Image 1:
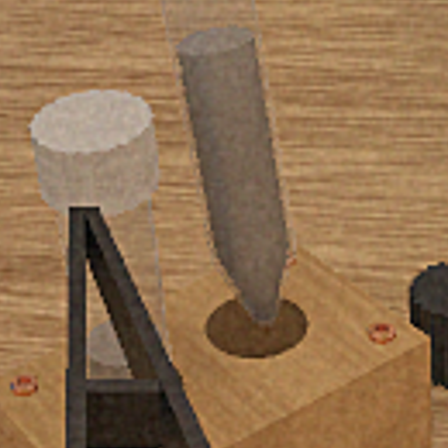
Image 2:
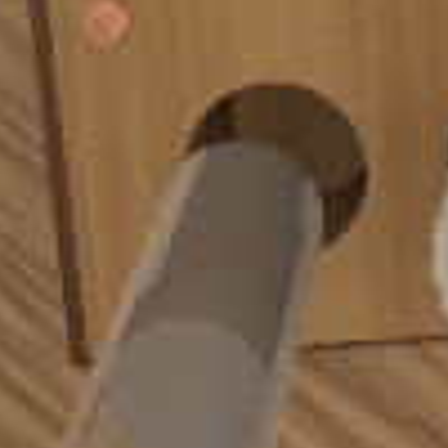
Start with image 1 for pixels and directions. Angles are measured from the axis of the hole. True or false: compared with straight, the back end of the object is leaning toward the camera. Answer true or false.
false
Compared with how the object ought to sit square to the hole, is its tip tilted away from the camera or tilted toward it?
Toward it
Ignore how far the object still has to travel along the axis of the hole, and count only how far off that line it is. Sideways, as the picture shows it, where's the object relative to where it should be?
Too far right
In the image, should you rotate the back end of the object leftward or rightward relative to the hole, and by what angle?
Rightward, 4.6°
